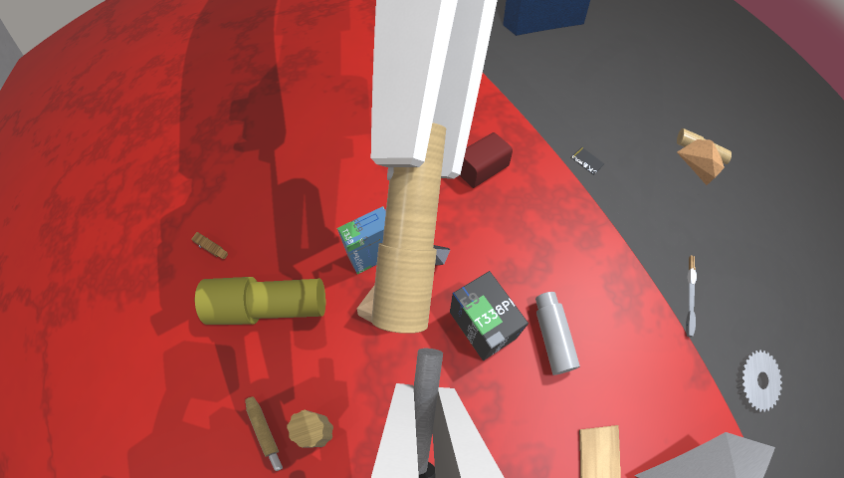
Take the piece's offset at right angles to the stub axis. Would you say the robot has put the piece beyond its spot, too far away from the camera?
Yes
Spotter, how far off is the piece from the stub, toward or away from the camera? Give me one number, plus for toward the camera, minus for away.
-4.1 mm
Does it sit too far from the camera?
Yes.
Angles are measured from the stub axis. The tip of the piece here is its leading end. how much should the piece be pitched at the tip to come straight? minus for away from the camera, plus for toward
+3.8°
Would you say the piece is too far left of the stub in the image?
Yes
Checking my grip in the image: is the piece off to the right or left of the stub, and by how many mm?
Left, 10.4 mm
